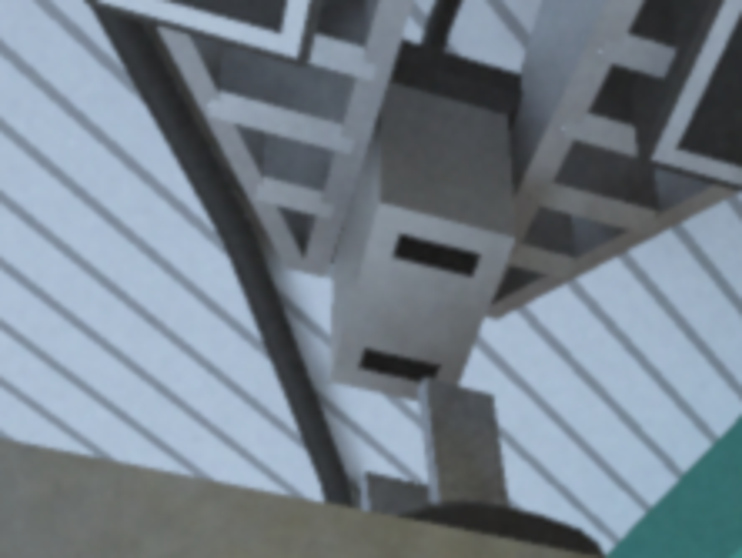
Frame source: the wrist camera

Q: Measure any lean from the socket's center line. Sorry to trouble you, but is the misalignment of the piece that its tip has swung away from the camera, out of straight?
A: No

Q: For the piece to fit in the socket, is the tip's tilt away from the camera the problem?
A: No

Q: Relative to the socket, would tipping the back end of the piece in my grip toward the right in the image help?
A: No

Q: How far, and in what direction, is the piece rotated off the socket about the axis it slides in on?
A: 8 degrees clockwise

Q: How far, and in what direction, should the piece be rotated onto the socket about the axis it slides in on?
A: 8 degrees counterclockwise

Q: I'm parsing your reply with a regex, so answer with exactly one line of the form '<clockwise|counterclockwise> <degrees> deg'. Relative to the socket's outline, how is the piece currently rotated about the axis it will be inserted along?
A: clockwise 8 deg

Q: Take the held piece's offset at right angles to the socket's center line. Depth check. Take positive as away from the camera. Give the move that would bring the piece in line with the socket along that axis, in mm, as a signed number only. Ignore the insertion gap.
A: -1.6

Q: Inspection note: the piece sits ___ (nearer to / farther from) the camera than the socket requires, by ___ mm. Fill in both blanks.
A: Farther from, 1.6 mm
